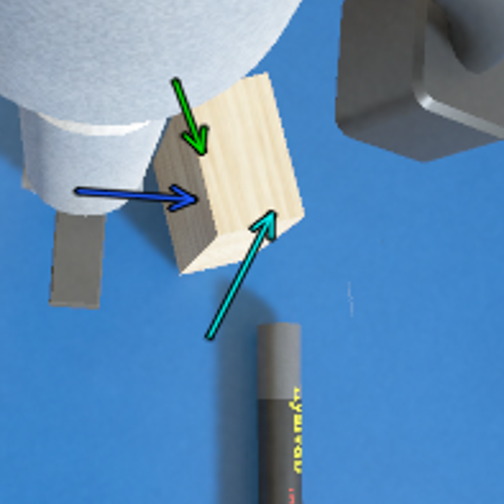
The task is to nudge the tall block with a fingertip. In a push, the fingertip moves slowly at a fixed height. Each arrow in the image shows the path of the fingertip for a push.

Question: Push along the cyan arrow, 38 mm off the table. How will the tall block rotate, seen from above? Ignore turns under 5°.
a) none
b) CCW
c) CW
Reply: b
